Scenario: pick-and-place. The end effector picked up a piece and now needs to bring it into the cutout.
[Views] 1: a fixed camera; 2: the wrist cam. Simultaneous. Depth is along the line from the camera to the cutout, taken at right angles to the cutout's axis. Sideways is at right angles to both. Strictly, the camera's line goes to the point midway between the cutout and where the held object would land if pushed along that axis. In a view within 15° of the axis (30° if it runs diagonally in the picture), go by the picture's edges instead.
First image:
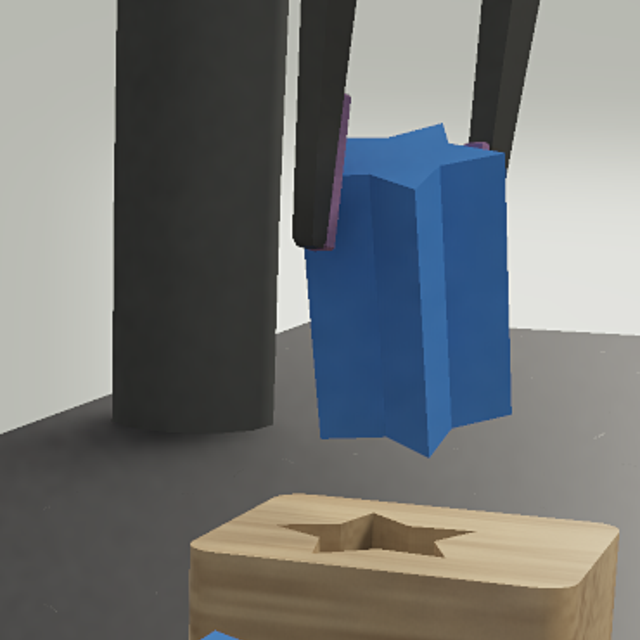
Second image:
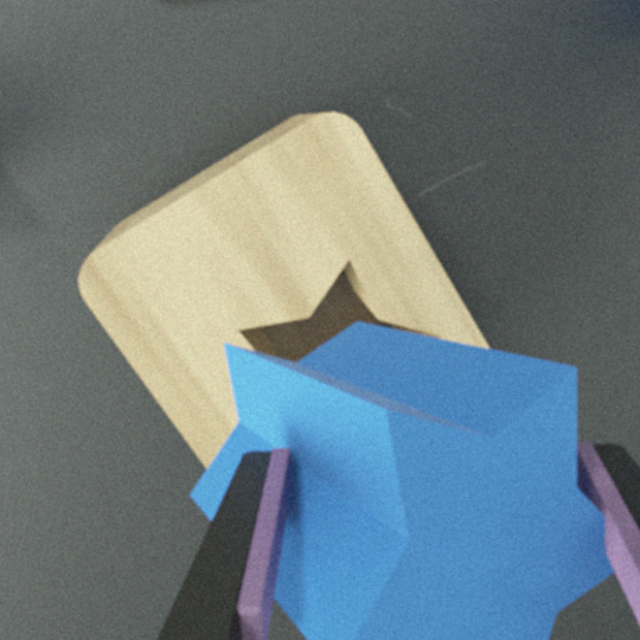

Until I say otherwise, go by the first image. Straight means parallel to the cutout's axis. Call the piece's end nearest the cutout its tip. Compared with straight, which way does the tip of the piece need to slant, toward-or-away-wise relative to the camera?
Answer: Toward the camera
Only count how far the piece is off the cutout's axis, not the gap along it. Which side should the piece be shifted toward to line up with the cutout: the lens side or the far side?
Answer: the lens side
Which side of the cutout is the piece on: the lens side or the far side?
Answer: the far side
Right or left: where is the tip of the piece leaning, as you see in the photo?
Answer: right
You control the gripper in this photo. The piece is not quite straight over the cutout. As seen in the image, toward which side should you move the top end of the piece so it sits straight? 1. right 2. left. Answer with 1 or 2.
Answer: 1
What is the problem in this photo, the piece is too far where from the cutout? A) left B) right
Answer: B
